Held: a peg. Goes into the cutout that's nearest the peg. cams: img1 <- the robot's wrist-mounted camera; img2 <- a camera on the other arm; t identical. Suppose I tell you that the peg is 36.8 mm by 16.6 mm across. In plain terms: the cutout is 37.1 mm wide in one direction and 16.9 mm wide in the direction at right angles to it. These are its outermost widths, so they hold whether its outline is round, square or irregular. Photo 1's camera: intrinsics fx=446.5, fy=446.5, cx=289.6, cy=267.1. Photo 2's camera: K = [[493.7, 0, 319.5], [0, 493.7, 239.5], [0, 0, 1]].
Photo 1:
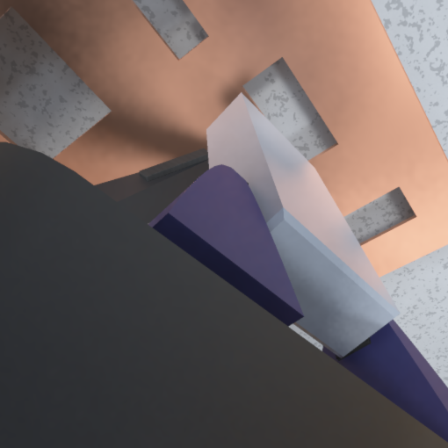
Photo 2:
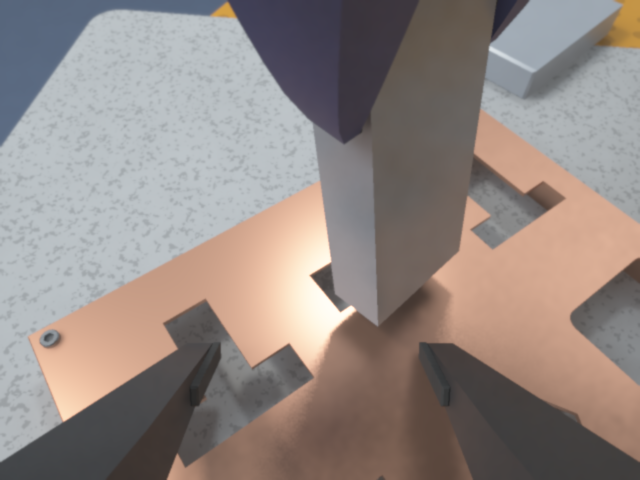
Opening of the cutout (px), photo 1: [292, 116]
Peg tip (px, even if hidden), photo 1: [262, 148]
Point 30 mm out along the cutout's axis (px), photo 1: [295, 155]
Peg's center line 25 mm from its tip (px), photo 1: [272, 176]
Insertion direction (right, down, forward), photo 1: [-0.03, -0.65, 0.76]
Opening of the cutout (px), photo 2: [369, 264]
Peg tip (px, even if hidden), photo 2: [398, 274]
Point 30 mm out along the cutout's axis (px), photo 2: [379, 207]
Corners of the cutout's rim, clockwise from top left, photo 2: [308, 275], [395, 222], [428, 255], [340, 313]
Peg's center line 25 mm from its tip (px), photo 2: [399, 213]
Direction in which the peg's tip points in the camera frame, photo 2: [0.10, 0.69, 0.72]
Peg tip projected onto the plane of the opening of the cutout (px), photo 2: [393, 292]
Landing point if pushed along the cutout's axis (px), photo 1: [263, 134]
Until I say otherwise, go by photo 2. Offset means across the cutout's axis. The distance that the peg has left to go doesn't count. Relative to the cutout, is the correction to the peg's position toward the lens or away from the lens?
Away from the lens
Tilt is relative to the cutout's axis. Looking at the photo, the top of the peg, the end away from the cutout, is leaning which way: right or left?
left
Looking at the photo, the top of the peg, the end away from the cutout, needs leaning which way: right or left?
right
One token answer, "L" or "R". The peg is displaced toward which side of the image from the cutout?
R
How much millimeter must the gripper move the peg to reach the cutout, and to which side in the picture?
9.4 mm to the left
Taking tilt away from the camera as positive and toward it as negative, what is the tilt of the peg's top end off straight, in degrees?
+6°
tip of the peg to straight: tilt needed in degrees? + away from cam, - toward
+6°
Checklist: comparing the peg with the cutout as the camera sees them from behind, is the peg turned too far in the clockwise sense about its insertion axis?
No
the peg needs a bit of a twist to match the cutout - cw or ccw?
cw
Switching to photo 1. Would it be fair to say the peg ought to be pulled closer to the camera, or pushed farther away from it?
pulled
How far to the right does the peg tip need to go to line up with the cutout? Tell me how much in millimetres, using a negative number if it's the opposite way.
10.7
